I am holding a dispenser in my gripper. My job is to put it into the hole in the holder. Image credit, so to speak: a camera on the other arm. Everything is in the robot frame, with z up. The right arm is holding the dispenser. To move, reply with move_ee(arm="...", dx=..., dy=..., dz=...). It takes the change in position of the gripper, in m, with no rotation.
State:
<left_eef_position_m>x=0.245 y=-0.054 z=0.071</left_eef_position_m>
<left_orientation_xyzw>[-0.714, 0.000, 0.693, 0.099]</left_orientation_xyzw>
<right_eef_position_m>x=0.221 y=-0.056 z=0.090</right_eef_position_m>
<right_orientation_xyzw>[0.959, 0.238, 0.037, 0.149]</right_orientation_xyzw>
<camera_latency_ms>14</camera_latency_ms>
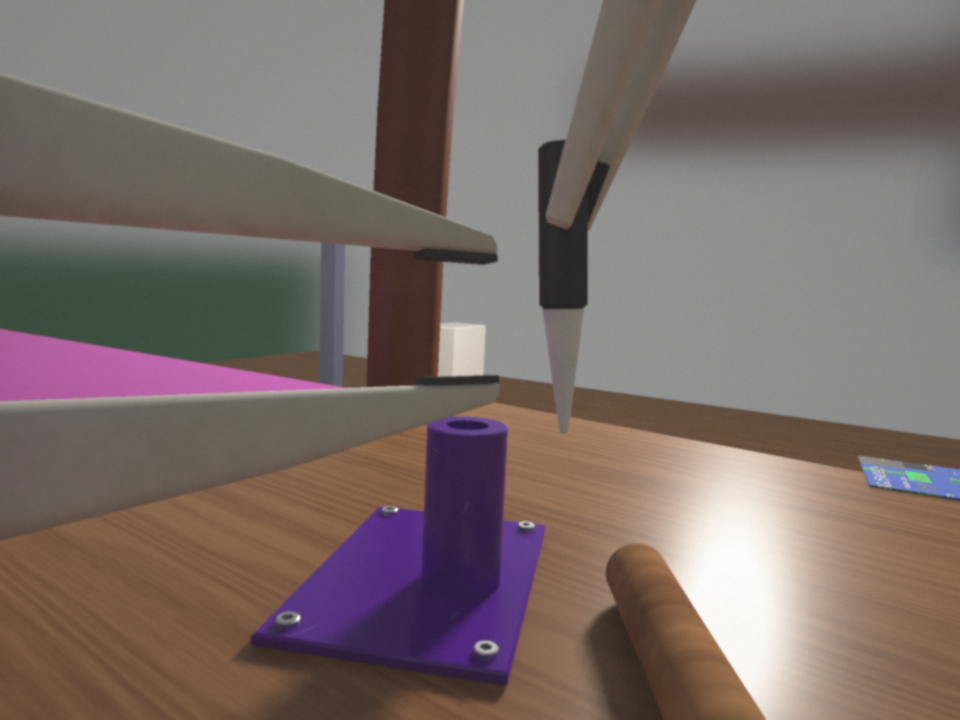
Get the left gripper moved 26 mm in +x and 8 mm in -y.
move_ee(arm="left", dx=0.026, dy=-0.008, dz=0.000)
